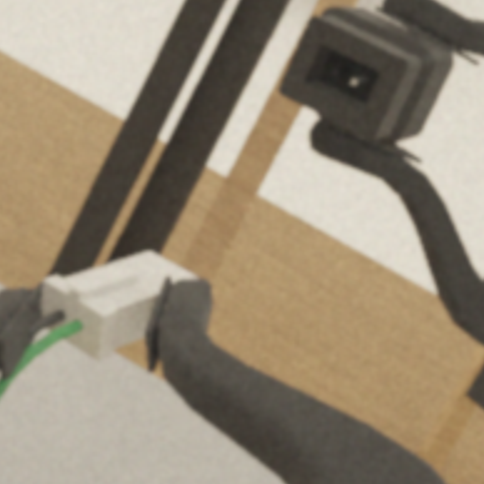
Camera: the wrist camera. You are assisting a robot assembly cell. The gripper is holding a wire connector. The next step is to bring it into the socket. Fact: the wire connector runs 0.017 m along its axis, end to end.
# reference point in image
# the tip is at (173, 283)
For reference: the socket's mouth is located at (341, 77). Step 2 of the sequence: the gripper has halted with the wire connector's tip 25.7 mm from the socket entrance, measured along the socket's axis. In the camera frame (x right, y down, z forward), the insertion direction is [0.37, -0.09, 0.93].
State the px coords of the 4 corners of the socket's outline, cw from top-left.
(321, 43), (380, 72), (362, 112), (303, 82)
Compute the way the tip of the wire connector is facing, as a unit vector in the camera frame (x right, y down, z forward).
[0.65, -0.17, 0.74]
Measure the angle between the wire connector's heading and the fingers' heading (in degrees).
39°
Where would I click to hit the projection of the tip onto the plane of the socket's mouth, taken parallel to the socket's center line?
(247, 251)
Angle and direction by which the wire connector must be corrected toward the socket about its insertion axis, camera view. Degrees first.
10° clockwise
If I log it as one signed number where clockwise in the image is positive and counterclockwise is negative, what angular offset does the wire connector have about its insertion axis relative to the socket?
-10°
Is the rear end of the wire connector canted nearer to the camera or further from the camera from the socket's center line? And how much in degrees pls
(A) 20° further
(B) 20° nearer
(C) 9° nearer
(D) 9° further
A
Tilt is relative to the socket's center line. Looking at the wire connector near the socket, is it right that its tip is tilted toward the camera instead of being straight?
Yes
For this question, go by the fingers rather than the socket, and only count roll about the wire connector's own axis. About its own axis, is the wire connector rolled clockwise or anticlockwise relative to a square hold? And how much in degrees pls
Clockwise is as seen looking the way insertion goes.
clockwise, 16°
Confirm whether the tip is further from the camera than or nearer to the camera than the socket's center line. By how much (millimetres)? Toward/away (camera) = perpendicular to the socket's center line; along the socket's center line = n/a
further, 21.3 mm
